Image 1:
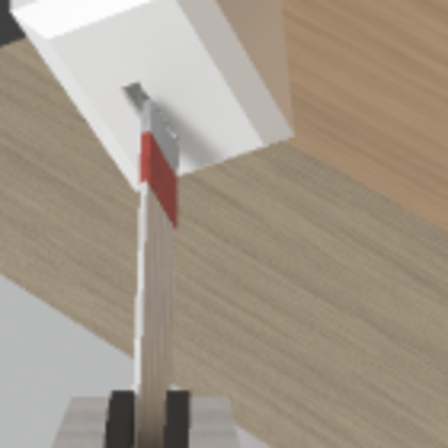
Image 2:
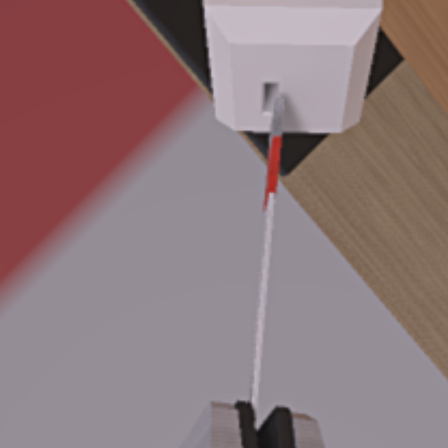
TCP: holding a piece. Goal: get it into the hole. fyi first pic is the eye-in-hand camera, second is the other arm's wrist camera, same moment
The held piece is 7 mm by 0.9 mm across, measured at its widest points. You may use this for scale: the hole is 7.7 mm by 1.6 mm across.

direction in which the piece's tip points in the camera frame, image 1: [-0.01, -0.78, 0.62]
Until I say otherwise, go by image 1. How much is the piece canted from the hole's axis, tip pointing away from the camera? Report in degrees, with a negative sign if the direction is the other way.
-3
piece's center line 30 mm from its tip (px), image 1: (153, 388)
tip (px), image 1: (160, 124)
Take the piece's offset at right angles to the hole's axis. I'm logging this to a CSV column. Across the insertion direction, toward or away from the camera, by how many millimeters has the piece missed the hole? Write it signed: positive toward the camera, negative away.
-0.7
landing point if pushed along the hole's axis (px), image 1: (160, 119)
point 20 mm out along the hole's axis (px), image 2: (268, 283)
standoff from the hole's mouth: 0.8 mm
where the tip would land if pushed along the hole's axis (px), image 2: (277, 104)
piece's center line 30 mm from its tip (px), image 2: (254, 385)
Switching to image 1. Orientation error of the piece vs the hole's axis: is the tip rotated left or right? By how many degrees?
right, 3°
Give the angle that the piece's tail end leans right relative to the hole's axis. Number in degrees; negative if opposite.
-3
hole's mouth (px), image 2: (271, 99)
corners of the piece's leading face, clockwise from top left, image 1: (141, 101), (151, 98), (178, 147), (169, 150)
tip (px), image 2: (277, 110)
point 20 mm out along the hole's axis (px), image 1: (153, 273)
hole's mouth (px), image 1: (148, 114)
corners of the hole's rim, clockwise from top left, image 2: (264, 83), (279, 83), (278, 114), (264, 114)
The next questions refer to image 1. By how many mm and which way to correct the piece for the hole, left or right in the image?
1.1 mm left
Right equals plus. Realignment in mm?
-1.1 mm
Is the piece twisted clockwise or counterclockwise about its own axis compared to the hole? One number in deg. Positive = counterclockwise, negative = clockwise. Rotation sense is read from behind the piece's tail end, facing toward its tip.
-4
